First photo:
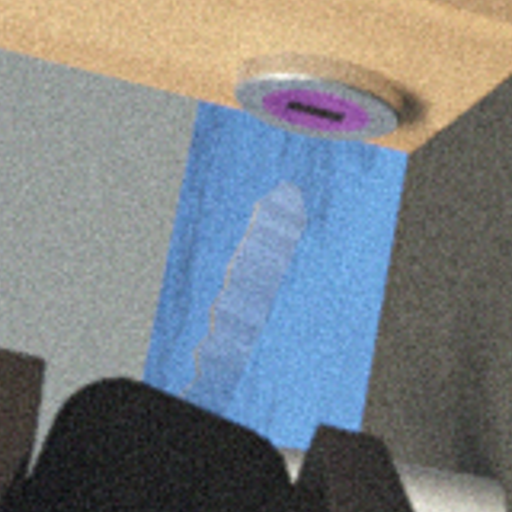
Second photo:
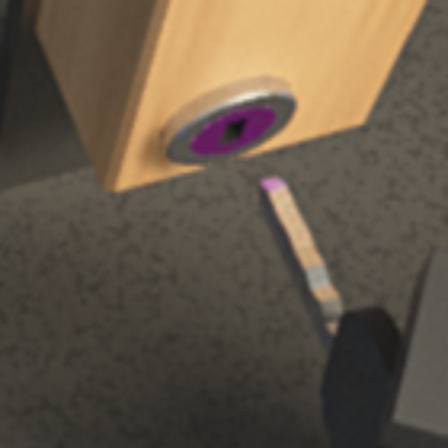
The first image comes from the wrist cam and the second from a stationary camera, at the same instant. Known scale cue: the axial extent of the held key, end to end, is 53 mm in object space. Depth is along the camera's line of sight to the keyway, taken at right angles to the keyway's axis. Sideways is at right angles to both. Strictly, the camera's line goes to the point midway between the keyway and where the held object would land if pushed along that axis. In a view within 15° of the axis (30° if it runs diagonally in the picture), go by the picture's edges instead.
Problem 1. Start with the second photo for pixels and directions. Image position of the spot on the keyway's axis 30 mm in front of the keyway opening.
(324, 331)
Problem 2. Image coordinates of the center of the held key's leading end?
(267, 183)
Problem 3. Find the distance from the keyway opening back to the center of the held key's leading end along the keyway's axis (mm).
9
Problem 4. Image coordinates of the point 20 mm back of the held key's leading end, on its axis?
(325, 307)
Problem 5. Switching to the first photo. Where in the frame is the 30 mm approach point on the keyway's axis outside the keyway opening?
(261, 377)
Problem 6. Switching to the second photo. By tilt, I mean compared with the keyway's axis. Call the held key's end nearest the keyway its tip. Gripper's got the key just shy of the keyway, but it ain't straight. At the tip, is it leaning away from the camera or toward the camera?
Away
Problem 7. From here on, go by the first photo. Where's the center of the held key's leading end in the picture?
(289, 185)
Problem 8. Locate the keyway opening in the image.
(315, 111)
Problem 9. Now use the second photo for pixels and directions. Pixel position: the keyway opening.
(233, 131)
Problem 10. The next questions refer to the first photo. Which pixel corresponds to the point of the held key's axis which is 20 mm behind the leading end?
(218, 355)
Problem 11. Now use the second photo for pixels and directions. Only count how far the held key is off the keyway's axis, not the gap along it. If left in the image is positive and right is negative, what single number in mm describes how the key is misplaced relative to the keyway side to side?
-1 mm
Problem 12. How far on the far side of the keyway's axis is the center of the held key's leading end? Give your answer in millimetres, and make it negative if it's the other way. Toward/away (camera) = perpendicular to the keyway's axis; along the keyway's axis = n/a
-1
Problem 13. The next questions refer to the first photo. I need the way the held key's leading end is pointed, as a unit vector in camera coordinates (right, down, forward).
[0.39, -0.92, 0.04]
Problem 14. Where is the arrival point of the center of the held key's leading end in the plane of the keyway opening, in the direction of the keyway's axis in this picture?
(306, 106)
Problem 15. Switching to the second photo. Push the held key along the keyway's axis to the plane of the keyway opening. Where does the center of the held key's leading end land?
(240, 125)
